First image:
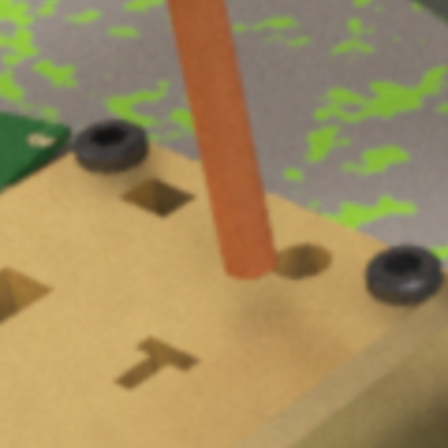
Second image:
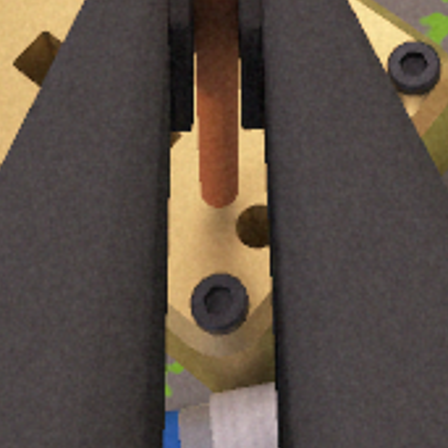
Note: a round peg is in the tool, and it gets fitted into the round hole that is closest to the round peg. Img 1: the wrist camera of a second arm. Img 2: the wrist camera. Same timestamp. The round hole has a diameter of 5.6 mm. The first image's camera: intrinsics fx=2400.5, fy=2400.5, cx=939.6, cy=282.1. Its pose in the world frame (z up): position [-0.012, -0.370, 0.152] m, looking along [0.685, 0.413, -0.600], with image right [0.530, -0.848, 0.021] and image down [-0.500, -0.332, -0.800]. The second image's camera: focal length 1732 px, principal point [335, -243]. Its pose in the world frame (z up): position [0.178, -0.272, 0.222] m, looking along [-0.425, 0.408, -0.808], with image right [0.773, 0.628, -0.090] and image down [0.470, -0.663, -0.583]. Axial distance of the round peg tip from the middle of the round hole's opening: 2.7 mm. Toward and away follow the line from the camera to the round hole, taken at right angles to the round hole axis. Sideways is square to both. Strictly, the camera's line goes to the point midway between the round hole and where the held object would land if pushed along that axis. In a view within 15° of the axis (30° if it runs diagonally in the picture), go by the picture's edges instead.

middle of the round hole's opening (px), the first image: [301, 261]
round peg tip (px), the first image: [252, 269]
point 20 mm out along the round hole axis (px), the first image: [269, 74]
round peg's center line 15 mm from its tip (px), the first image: [220, 117]
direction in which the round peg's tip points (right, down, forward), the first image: [0.04, 0.87, 0.49]
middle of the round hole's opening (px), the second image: [258, 226]
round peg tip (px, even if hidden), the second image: [219, 190]
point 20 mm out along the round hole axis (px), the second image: [236, 160]
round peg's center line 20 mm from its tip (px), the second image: [217, 114]
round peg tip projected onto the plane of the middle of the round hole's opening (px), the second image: [222, 199]
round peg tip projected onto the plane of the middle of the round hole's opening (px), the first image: [256, 293]
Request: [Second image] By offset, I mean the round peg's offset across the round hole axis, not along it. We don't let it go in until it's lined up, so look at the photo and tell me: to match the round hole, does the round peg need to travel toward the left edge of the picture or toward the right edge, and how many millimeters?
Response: Toward the right edge, 3.0 mm
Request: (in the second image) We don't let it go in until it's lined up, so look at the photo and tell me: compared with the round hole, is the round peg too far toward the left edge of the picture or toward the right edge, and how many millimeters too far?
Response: Toward the left edge, 3.0 mm
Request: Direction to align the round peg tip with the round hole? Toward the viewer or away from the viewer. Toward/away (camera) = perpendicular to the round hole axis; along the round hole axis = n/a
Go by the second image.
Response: toward
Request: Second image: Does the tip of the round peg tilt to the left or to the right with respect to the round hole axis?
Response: left
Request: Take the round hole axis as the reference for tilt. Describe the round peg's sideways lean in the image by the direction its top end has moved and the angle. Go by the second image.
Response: Right, 8°
